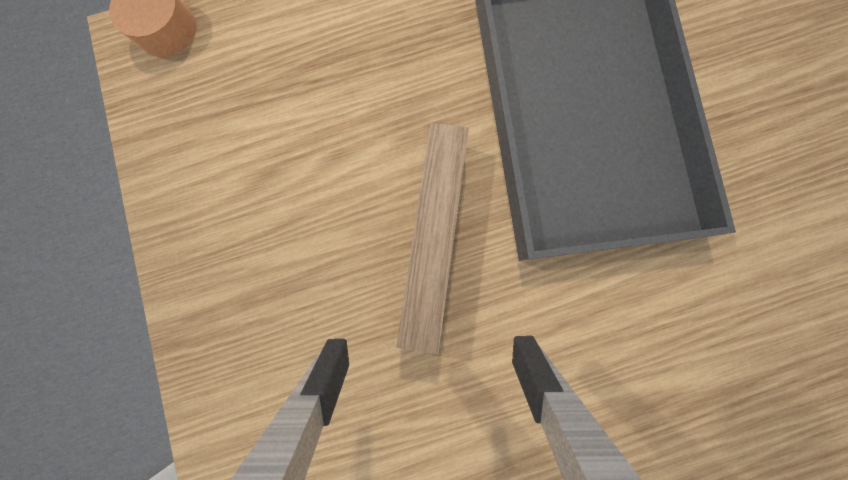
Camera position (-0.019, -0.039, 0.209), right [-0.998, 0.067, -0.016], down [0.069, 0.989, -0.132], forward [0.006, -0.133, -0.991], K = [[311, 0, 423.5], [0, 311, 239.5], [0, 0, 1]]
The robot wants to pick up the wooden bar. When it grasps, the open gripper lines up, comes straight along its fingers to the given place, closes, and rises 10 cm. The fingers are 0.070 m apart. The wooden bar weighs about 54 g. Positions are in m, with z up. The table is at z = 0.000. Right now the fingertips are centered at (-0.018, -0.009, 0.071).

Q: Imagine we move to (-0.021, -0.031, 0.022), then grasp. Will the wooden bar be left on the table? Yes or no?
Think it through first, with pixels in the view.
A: Open fingertips: (373, 295) and (492, 293)
Their height above the table: 0.022 m
Way in: clear.
The fingers overlap it by 0.009 m from their tips.
Width at the pads: 0.025 m
Once gripped, the pads press on it about 5° from head-on.
Weight: about 54 g
Center of mass: (433, 236)
The pads can hold that.
Answer: No
